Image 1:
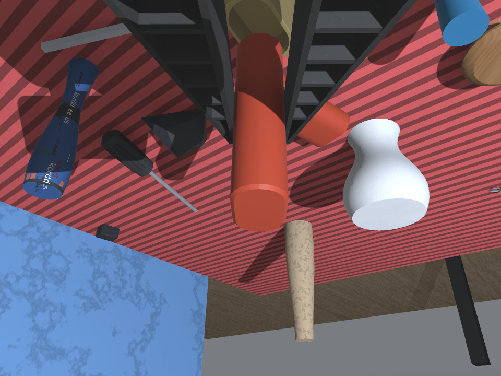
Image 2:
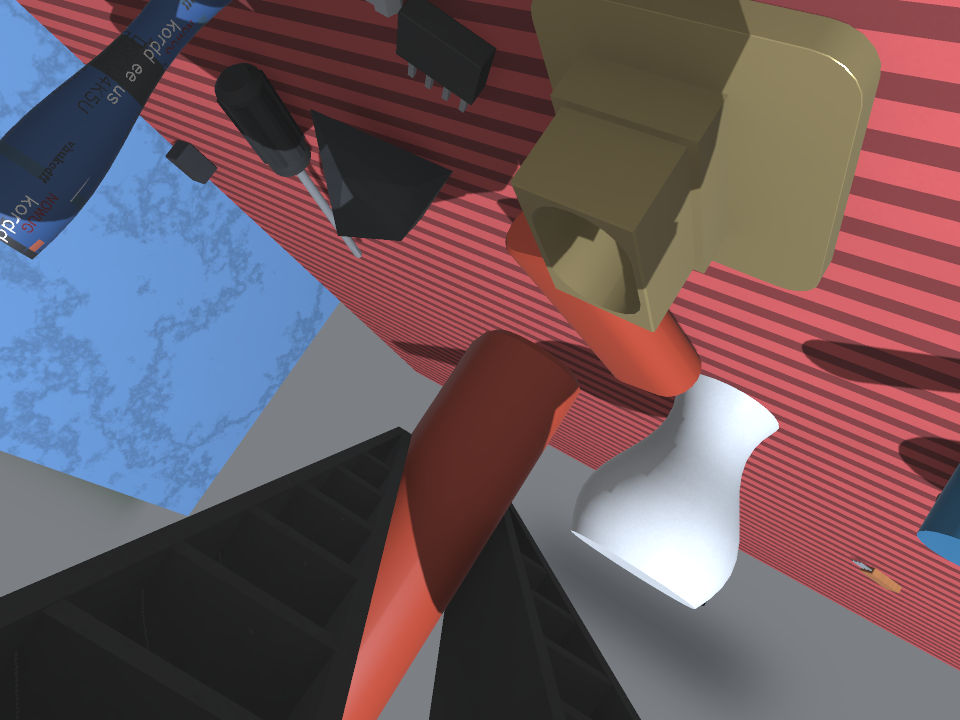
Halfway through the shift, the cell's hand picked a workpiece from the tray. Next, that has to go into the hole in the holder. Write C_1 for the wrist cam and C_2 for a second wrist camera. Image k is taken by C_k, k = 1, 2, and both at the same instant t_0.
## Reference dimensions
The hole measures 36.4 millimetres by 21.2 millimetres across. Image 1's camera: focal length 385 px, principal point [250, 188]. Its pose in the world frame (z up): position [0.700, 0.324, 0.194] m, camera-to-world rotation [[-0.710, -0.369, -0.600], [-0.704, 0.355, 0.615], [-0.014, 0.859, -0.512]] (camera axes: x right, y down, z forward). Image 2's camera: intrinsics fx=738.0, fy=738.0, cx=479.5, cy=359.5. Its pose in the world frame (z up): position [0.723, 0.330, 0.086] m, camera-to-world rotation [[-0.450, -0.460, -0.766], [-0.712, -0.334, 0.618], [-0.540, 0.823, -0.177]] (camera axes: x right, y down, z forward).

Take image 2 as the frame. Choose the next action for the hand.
Twist the workpiece 32° counterclockwise, as seen from its rear end. Then slide it straight in.
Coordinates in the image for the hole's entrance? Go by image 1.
[259, 31]
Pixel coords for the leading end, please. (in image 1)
[259, 64]
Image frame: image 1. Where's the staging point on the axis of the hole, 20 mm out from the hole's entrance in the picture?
[259, 60]
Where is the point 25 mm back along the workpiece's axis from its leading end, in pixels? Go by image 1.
[259, 105]
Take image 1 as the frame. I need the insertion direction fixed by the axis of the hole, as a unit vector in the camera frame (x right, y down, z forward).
[0.01, -0.86, 0.51]
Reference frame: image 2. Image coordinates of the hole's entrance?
[587, 264]
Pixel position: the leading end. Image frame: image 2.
[525, 361]
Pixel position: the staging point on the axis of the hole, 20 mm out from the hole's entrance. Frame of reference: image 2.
[532, 350]
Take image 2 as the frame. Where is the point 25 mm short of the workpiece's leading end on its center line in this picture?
[452, 475]
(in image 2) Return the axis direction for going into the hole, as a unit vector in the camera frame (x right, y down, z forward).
[0.54, -0.82, 0.18]
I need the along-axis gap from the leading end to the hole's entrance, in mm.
22.6
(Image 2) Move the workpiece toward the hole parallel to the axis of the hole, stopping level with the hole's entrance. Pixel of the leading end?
[587, 264]
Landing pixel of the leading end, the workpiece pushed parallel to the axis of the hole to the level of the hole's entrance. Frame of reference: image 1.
[259, 31]
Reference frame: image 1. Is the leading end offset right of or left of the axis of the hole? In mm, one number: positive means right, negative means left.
0.0
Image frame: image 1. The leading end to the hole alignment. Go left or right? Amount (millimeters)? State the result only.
0.0 mm
